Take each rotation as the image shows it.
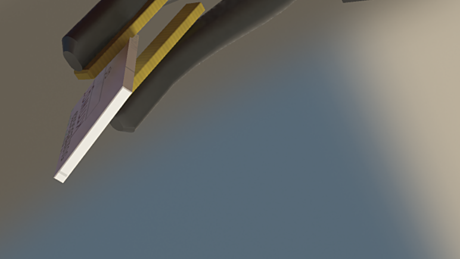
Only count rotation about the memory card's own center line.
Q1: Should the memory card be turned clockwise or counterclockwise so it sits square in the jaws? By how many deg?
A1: 26° clockwise
